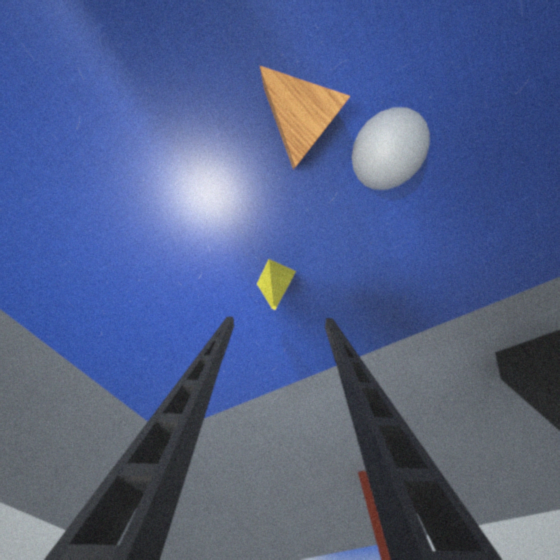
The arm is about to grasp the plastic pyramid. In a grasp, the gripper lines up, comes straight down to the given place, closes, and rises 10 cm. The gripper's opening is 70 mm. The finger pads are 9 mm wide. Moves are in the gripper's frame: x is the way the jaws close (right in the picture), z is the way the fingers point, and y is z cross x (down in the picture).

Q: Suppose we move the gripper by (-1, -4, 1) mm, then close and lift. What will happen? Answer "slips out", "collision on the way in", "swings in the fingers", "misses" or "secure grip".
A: misses
